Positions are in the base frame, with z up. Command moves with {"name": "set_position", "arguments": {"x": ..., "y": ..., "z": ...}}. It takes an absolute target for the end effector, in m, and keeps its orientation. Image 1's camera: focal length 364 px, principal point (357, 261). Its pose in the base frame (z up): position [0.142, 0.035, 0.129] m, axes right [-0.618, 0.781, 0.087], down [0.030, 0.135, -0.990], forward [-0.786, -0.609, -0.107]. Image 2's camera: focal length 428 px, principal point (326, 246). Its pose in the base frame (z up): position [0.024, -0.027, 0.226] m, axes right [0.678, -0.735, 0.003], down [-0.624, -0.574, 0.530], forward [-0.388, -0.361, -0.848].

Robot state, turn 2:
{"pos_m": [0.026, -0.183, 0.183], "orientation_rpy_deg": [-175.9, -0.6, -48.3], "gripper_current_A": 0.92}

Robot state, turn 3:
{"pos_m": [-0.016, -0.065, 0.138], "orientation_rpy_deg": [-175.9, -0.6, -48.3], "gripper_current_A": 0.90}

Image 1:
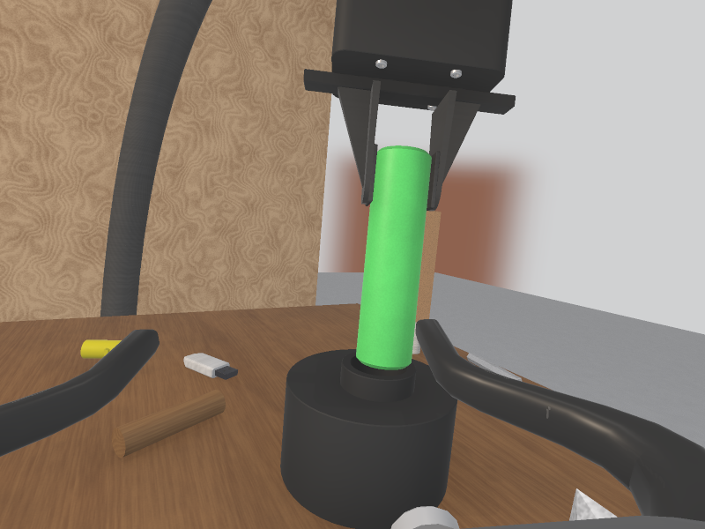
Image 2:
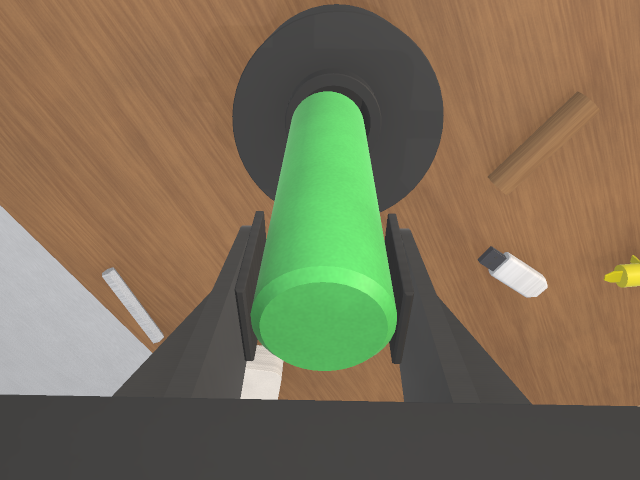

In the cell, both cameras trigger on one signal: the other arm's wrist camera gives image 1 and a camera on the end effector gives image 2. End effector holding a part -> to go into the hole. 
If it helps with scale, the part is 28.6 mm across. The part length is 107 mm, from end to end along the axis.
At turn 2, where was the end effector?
[0.026, -0.183, 0.183]
